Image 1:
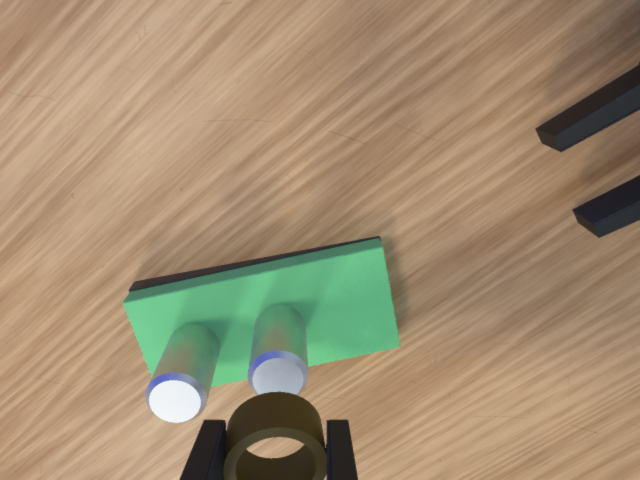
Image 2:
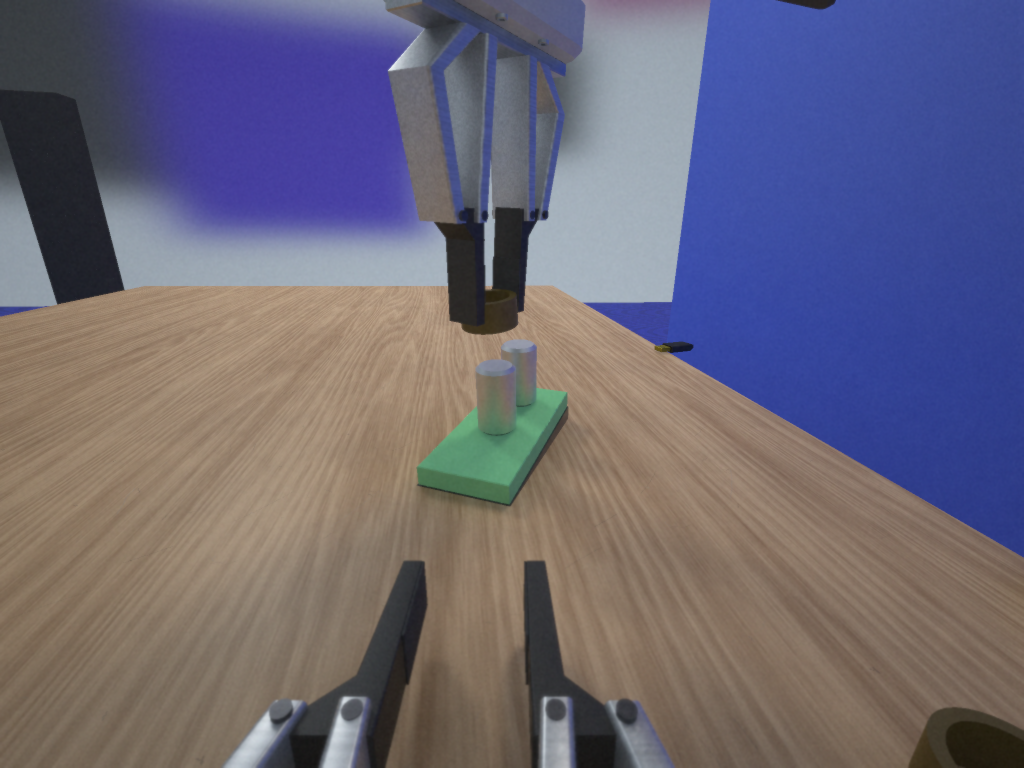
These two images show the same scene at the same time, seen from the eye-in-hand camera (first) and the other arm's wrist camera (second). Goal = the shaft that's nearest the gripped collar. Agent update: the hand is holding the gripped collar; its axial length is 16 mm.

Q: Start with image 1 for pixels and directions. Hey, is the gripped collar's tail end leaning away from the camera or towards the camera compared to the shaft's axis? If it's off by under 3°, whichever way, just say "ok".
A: ok
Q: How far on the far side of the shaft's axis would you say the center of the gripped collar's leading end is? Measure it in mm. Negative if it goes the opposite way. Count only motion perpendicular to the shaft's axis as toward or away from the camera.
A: 3.1
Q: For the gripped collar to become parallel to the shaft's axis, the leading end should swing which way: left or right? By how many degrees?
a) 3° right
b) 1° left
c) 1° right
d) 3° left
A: a
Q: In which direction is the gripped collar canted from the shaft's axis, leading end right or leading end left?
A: left
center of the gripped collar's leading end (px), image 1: (274, 429)
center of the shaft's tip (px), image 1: (278, 379)
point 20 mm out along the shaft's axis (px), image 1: (276, 416)
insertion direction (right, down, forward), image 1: [-0.05, -0.33, 0.94]
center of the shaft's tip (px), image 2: (495, 365)
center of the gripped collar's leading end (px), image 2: (490, 325)
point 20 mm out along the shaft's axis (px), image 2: (494, 330)
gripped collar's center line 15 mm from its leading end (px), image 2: (487, 298)
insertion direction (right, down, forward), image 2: [0.01, 0.92, 0.40]
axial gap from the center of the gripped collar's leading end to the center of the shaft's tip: 22.4 mm
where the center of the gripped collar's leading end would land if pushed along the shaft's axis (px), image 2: (491, 363)
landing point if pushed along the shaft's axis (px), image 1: (276, 387)
